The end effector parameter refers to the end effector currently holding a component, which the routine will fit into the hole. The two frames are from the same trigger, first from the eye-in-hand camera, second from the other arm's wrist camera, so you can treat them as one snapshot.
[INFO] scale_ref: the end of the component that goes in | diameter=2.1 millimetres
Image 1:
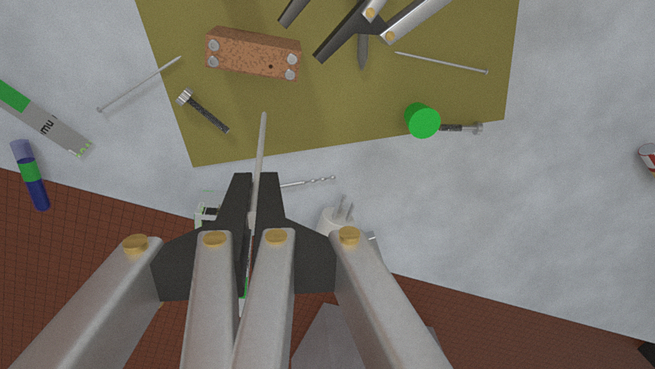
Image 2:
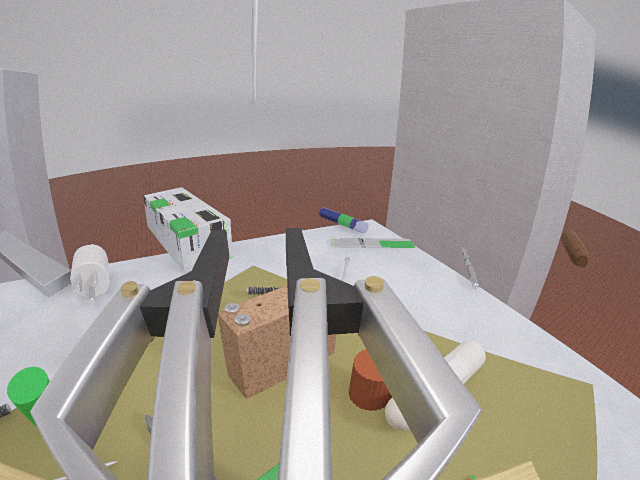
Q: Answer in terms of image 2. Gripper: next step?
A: It's lined up and straight, so slide it straight in.
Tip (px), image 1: (264, 111)
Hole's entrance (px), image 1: (270, 66)
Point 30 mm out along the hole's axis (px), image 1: (268, 79)
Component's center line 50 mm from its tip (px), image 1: (258, 169)
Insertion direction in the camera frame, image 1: [-0.10, -0.50, 0.86]
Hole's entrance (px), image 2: (258, 304)
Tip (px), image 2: (254, 105)
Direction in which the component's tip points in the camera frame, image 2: [-0.02, 0.91, 0.42]
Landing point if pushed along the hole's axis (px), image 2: (258, 304)
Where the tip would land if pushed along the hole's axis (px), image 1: (271, 66)
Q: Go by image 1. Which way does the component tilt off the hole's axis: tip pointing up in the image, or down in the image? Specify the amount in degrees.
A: Up, 1°
